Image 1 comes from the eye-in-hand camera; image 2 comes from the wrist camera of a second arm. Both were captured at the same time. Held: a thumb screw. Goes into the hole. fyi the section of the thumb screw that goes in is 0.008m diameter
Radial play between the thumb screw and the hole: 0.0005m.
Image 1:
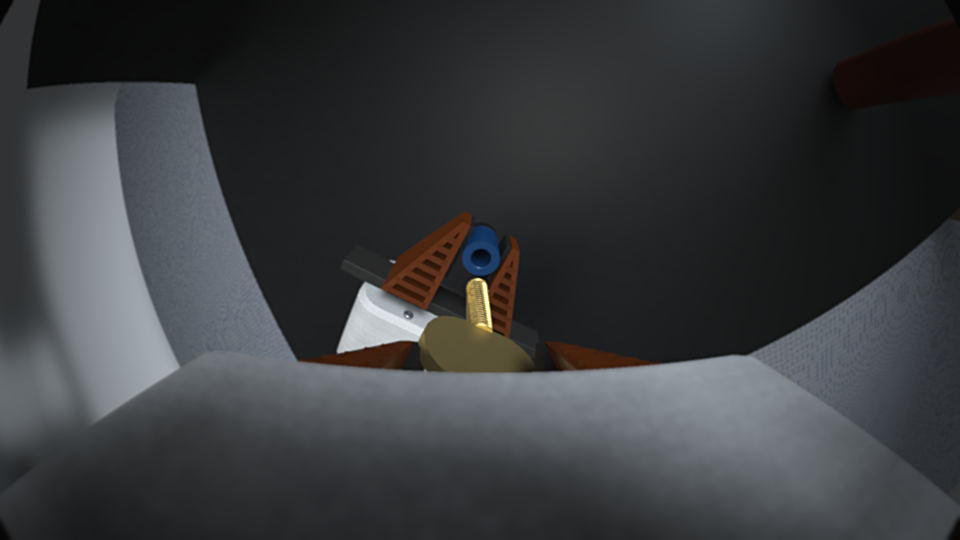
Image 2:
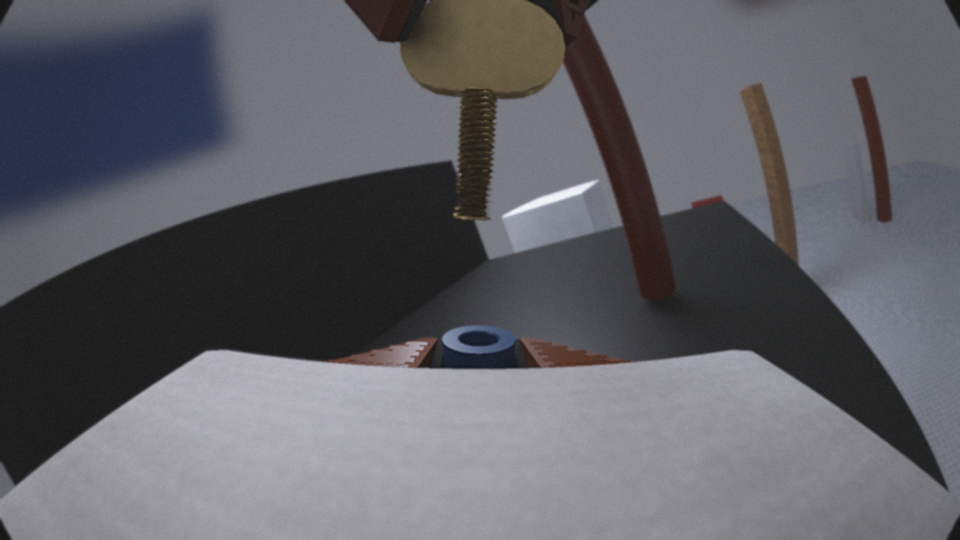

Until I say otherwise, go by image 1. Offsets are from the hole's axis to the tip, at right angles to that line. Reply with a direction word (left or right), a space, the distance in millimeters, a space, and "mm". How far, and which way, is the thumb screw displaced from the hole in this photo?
left 1.4 mm
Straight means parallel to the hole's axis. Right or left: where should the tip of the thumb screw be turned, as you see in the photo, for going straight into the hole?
right
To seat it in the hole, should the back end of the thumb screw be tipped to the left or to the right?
left
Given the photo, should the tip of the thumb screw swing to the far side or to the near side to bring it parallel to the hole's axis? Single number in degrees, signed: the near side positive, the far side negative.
-2
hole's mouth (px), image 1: (481, 258)
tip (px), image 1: (477, 287)
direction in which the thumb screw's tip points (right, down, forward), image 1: [-0.04, -0.47, 0.88]
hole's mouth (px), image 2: (479, 338)
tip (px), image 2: (472, 219)
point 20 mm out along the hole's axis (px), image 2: (479, 249)
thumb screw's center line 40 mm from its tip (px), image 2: (482, 41)
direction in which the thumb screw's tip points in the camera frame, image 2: [-0.05, 0.98, 0.20]
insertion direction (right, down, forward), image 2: [0.00, 0.98, 0.19]
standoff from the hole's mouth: 26.6 mm
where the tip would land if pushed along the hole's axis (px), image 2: (473, 338)
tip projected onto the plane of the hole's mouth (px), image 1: (477, 258)
